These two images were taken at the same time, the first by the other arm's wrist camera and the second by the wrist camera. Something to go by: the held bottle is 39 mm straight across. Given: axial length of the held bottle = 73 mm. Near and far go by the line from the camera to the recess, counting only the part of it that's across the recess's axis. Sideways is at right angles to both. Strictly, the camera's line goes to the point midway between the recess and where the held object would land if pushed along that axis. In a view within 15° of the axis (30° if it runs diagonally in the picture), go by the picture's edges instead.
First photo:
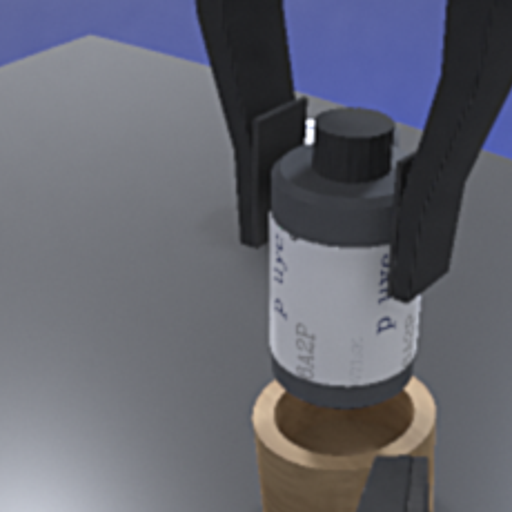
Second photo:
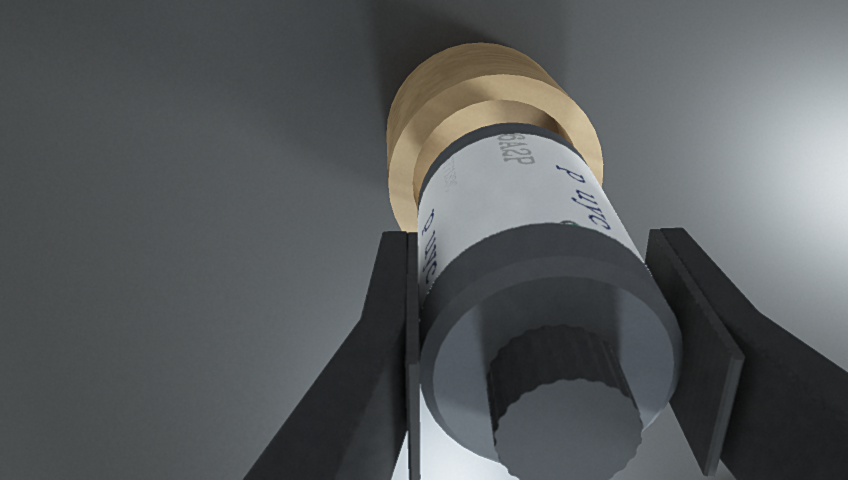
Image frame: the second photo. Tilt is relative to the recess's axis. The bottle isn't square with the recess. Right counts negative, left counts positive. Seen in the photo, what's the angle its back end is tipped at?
3°
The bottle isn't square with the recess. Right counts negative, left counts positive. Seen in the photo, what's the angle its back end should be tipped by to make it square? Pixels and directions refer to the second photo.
-3°
